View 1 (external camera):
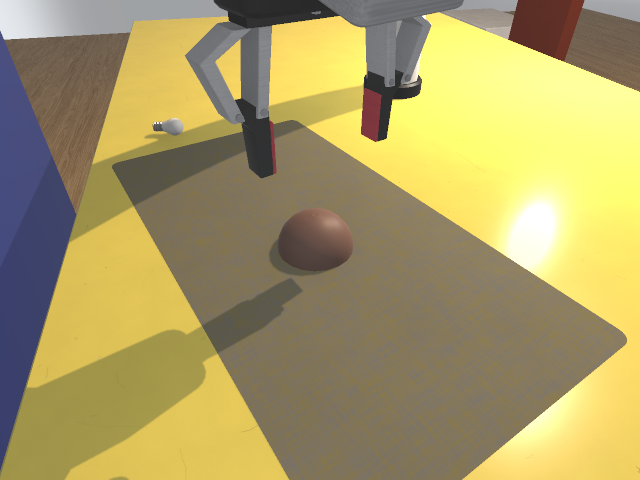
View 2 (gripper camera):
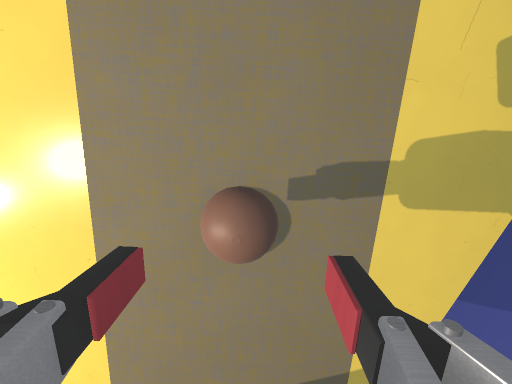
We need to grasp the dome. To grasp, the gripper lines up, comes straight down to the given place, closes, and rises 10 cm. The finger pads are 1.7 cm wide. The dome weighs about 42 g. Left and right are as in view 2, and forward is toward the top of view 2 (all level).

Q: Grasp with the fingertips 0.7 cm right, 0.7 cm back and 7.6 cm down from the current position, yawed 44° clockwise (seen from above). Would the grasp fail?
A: Yes.

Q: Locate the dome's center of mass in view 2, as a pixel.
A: (238, 229)
